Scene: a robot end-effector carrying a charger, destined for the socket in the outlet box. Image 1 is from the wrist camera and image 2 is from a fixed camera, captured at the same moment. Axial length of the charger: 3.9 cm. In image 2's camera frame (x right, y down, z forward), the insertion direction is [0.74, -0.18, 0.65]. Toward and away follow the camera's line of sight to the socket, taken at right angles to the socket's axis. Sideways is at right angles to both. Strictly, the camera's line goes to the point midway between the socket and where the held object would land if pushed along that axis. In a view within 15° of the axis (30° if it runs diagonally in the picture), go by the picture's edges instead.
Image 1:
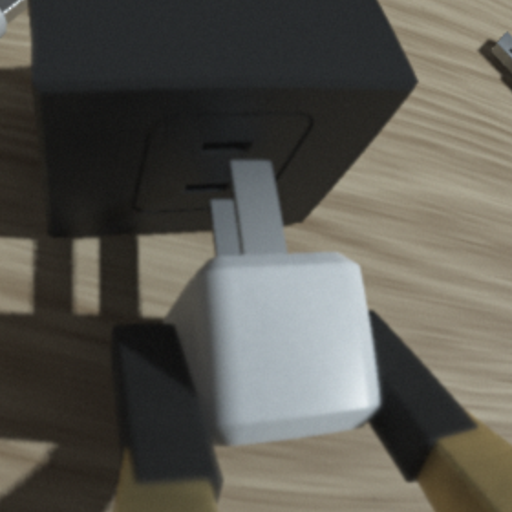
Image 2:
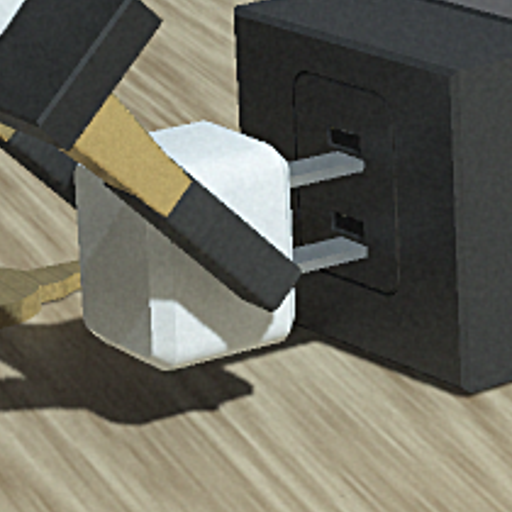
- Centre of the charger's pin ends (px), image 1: (237, 182)
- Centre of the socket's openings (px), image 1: (215, 169)
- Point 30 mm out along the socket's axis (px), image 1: (248, 365)
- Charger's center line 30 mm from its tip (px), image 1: (261, 374)
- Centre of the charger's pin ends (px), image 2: (354, 203)
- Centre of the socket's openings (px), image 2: (345, 182)
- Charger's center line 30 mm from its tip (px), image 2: (172, 246)
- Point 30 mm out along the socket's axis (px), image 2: (170, 228)
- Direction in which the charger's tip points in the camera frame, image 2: [0.77, -0.16, 0.61]
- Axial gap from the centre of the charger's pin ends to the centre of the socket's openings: 1 mm
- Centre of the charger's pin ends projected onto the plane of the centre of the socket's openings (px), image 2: (362, 201)
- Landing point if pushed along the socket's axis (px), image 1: (236, 174)
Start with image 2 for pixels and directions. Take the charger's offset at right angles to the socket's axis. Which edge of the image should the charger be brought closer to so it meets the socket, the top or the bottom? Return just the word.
top
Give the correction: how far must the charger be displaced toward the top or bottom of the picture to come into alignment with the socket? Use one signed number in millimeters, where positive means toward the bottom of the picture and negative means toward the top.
-3 mm
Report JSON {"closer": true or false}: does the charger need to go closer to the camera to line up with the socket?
{"closer": false}
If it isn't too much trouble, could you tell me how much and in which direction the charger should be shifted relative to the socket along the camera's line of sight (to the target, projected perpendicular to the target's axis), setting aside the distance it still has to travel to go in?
3 mm away from the camera
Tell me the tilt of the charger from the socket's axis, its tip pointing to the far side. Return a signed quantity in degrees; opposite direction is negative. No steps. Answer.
-3
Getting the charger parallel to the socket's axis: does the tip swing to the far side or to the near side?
Far side
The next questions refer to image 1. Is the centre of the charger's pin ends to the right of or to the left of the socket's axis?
Right
